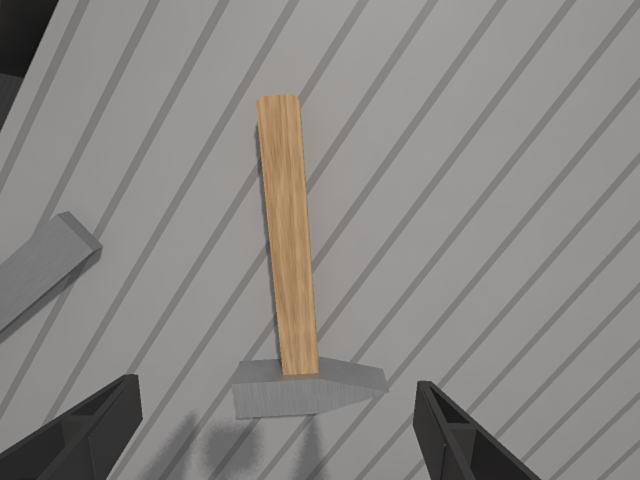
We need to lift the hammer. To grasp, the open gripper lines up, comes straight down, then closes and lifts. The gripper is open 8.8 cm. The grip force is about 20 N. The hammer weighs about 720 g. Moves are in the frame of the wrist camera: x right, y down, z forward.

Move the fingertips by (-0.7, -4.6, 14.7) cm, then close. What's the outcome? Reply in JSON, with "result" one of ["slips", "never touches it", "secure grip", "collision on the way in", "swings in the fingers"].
{"result": "swings in the fingers"}
